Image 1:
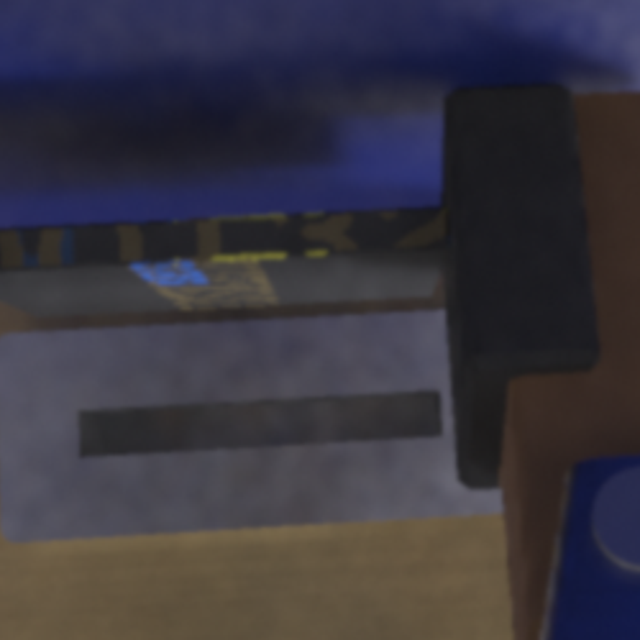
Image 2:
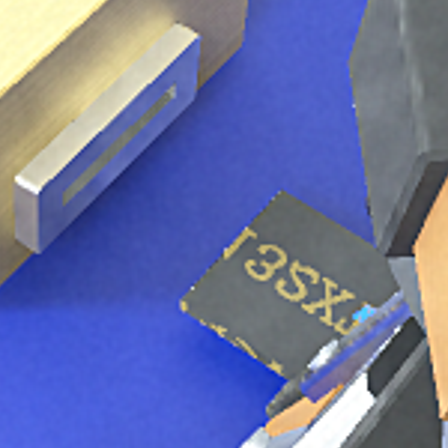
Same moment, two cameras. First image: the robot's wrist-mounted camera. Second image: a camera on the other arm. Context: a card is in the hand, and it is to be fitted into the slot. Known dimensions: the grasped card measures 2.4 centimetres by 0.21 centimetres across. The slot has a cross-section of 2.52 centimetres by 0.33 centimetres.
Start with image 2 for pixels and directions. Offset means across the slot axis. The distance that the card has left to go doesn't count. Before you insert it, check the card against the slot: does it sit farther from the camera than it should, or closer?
Farther

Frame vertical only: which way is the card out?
Toward the bottom

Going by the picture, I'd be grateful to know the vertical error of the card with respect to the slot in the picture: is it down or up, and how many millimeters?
Down, 4.0 mm

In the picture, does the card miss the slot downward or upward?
It misses downward in the picture.
